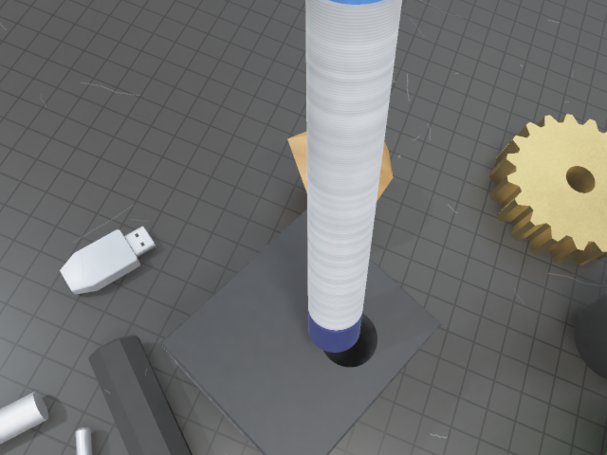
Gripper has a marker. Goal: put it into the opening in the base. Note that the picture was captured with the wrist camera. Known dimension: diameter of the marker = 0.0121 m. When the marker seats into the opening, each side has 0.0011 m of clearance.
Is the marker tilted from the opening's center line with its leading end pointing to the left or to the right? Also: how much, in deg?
Right, 6.3°
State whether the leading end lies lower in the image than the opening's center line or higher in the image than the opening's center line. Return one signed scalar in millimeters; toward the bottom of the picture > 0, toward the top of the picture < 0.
-0.5
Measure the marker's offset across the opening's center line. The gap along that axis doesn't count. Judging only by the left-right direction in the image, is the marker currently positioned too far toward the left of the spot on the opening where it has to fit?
Yes
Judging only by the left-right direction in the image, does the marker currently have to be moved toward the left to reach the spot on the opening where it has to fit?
No
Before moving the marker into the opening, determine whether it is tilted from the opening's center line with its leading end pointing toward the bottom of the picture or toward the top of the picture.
Down
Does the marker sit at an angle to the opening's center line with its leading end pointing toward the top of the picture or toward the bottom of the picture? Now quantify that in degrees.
Down, 20.0°
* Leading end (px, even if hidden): (333, 331)
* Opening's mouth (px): (348, 337)
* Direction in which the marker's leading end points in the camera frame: [0.01, 0.67, 0.74]
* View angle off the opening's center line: 14.9°
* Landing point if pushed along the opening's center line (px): (330, 335)
